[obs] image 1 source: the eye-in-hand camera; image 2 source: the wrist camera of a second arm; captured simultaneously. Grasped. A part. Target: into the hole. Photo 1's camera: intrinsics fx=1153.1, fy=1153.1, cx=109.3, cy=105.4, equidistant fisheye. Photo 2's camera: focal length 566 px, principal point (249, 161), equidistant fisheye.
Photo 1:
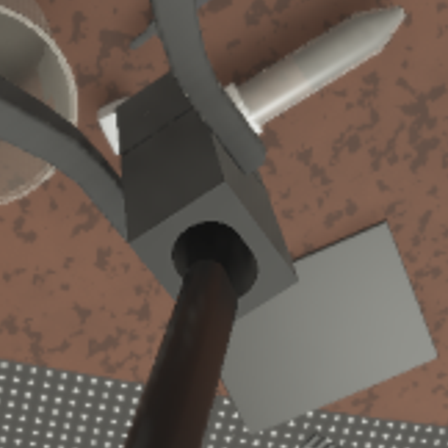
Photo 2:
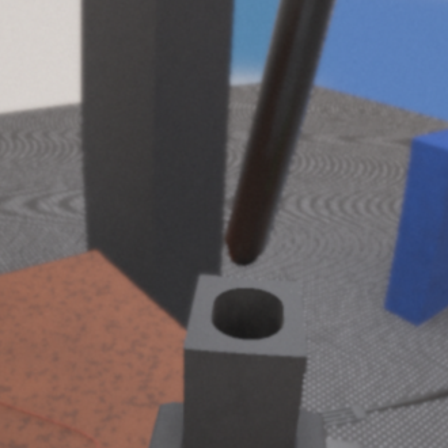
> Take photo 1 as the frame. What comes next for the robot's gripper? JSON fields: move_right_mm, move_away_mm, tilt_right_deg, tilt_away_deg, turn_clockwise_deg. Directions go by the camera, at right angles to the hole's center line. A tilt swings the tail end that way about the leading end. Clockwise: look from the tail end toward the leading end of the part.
{"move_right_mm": 0.6, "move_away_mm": 4.9, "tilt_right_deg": 12, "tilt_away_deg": 7, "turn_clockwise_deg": -10}

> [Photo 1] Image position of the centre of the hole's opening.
(215, 263)

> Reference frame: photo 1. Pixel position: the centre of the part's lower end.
(215, 279)

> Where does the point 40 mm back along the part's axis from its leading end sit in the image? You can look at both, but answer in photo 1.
(174, 413)

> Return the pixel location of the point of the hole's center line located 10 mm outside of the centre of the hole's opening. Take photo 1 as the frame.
(222, 292)

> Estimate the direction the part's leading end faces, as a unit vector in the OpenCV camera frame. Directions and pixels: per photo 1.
[0.21, -0.28, 0.94]

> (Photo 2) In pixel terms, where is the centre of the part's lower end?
(243, 253)

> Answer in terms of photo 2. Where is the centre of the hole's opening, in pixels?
(248, 312)

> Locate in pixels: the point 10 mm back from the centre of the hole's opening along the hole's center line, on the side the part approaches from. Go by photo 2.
(251, 261)

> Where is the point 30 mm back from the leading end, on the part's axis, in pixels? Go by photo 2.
(290, 72)

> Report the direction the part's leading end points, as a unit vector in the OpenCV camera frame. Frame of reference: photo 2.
[-0.20, 0.85, 0.49]

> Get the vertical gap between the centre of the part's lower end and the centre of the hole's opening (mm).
13.8 mm

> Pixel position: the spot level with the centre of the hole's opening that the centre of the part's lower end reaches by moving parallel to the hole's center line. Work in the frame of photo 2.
(239, 327)

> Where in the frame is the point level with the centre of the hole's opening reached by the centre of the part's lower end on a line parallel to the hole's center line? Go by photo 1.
(205, 238)
